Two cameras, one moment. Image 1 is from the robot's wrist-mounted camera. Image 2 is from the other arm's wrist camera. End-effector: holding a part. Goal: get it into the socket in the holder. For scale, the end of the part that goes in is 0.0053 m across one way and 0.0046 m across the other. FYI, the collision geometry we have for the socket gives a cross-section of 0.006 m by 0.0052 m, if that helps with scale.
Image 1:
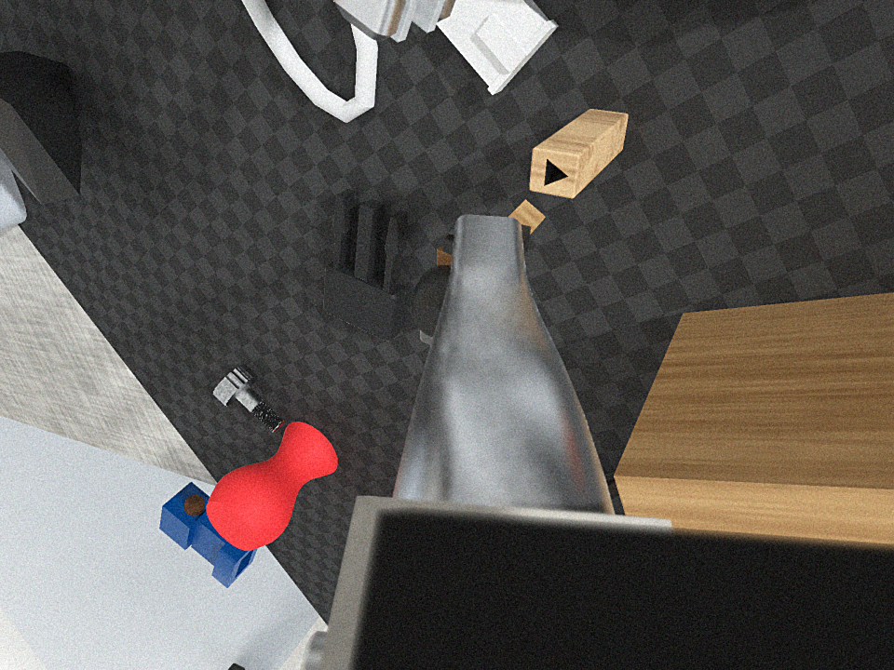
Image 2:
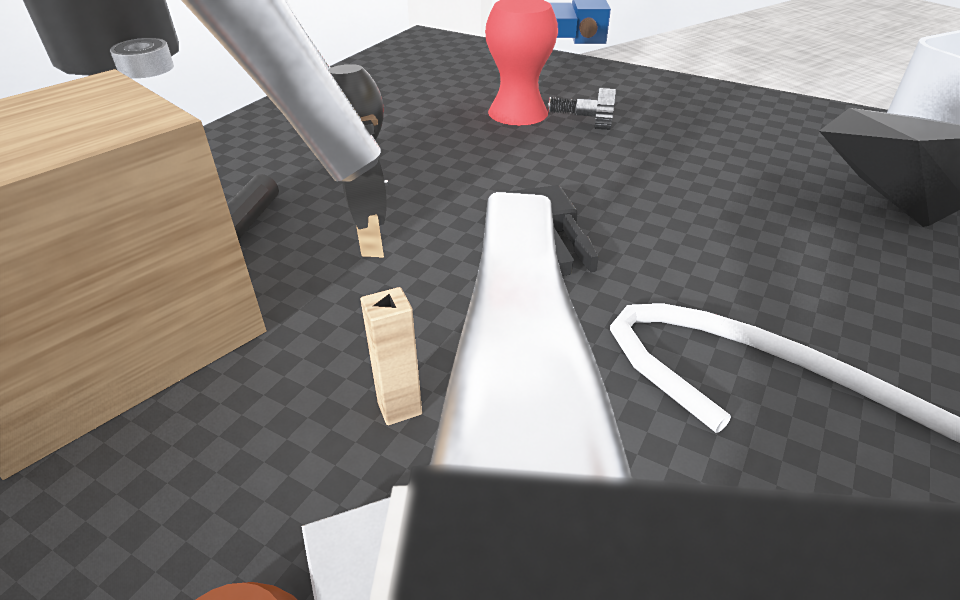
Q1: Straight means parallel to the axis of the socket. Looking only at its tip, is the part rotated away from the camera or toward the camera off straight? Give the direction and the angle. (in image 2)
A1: Toward the camera, 4.0°

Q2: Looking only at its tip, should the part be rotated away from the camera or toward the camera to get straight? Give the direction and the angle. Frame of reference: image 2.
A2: Away from the camera, 4.0°

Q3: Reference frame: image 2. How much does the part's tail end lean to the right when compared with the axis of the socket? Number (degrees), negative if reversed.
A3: -1.1

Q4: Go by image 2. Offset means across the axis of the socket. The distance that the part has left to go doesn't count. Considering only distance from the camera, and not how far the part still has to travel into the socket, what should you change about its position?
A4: Move it closer to the camera

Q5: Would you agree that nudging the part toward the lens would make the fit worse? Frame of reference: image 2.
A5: No

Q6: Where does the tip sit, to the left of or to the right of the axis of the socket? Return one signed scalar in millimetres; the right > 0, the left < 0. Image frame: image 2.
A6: -1.1

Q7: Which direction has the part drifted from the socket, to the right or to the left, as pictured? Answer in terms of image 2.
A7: It has drifted to the left.
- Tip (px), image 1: (531, 213)
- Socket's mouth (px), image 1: (553, 173)
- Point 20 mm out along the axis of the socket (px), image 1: (515, 204)
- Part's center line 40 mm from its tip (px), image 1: (436, 316)
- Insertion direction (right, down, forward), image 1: [0.47, -0.49, 0.73]
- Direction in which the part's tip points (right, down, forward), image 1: [0.47, -0.55, 0.69]
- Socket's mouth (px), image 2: (386, 302)
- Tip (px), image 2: (374, 253)
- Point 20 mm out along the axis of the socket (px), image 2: (376, 232)
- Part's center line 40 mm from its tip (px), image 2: (346, 77)
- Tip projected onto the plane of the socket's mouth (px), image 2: (379, 291)
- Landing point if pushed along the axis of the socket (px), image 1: (551, 195)
